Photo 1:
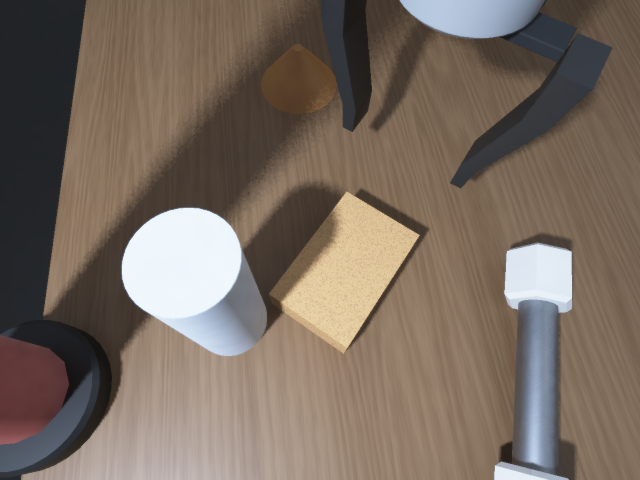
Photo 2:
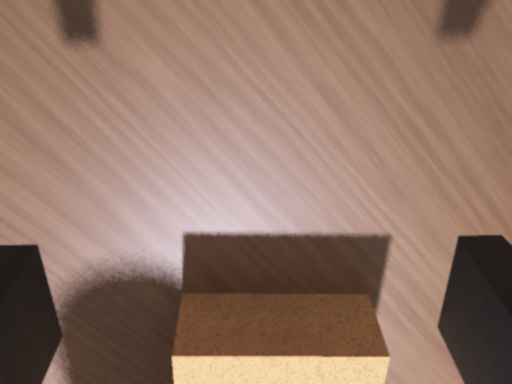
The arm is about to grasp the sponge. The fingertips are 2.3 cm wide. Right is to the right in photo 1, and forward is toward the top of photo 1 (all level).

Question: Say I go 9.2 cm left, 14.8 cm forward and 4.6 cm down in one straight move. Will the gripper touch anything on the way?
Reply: Yes
